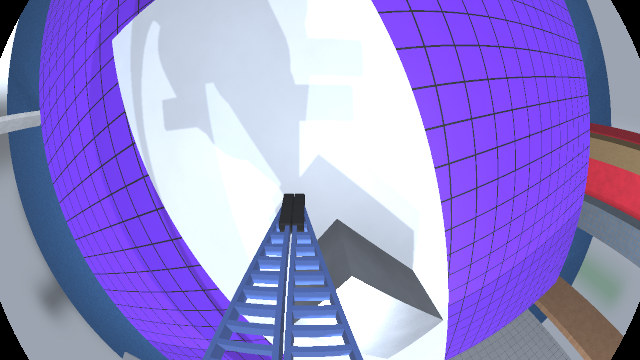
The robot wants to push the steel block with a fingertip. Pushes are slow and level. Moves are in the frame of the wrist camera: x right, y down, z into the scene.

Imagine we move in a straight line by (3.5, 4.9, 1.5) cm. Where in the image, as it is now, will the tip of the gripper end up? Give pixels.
(343, 259)

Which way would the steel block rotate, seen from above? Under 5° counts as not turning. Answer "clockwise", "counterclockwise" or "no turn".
no turn

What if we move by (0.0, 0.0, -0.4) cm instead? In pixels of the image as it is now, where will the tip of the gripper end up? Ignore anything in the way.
(293, 198)

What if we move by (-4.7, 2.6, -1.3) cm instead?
(223, 237)
